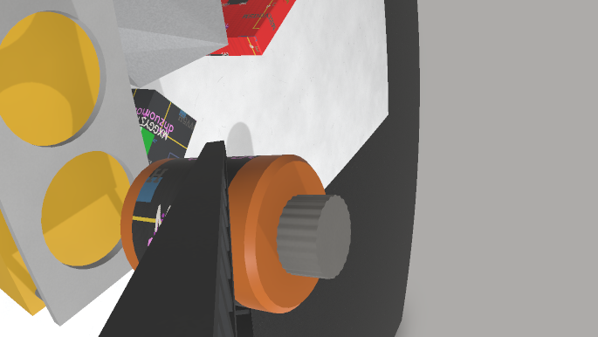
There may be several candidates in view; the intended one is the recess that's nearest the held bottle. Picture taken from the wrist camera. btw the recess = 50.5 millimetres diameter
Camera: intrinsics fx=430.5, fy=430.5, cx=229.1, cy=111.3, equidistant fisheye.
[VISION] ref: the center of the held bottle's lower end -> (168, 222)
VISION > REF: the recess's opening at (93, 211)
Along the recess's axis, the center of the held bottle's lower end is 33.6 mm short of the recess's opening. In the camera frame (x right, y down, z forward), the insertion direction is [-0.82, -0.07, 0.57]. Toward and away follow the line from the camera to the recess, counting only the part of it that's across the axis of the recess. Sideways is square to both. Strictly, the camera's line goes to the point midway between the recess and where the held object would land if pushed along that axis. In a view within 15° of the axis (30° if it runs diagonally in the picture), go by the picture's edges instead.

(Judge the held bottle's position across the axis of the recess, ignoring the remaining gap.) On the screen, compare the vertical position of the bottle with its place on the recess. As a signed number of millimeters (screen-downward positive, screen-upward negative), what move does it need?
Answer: +6 mm
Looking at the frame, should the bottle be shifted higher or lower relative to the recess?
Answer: Lower
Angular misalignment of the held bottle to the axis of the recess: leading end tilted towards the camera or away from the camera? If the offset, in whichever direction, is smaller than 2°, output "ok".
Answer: Away
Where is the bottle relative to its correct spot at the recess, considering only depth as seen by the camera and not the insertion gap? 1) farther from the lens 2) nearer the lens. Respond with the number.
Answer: 1
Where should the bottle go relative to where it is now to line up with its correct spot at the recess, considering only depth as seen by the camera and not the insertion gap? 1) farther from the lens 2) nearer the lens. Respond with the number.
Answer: 2
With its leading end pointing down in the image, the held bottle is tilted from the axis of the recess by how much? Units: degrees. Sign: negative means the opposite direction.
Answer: 7
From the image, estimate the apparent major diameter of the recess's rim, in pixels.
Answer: 120
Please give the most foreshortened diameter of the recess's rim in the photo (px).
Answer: 93
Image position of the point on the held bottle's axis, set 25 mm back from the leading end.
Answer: (219, 228)
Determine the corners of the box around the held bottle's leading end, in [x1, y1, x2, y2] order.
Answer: [121, 164, 206, 279]
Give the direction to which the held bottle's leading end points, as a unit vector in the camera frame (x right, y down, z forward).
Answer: [-0.78, 0.09, 0.61]
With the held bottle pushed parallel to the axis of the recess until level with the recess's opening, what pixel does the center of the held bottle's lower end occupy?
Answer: (110, 203)
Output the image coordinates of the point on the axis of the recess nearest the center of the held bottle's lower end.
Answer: (150, 232)
